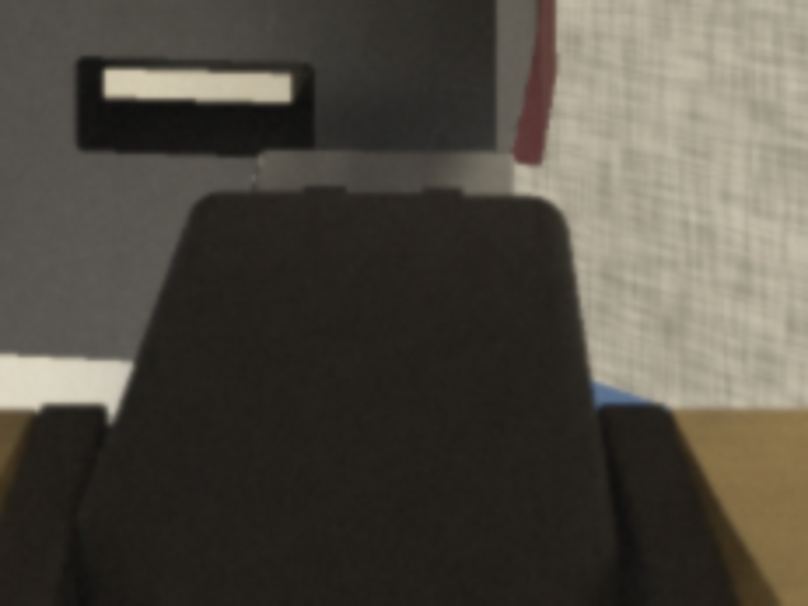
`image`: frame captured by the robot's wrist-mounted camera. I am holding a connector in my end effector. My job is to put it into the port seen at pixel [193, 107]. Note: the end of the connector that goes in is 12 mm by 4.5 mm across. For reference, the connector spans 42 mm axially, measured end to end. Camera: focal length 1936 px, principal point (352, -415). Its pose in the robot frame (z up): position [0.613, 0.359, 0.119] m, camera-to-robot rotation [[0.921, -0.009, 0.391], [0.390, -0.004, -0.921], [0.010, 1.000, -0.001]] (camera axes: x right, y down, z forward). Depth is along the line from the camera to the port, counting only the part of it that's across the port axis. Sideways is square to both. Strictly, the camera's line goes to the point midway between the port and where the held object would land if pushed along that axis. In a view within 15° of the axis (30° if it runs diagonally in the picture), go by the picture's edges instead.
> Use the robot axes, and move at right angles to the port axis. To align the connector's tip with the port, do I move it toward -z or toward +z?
-z

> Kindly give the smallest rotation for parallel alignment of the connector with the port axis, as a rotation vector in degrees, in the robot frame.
[-3, -2, 5]

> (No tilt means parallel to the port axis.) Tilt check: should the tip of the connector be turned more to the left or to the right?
right

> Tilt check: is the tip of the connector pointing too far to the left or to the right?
left

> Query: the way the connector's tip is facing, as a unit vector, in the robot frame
[0.44, -0.90, -0.05]

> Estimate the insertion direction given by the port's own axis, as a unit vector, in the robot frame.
[0.52, -0.85, 0.00]

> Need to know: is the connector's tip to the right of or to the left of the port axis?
right

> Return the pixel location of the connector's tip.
(387, 196)

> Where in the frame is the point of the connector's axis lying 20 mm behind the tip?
(368, 394)

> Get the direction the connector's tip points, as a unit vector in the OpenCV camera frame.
[0.05, -0.05, 1.00]

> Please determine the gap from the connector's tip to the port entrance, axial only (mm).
4.3

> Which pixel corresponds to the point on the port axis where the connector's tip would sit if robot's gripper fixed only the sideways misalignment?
(173, 131)

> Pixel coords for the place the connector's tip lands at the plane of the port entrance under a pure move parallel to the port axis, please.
(398, 169)
